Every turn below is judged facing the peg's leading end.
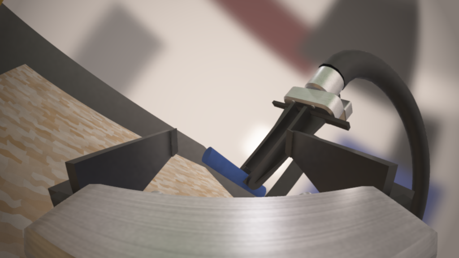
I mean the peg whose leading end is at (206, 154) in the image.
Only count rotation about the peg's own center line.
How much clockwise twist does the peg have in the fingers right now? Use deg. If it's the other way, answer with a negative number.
-30
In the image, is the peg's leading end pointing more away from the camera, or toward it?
toward
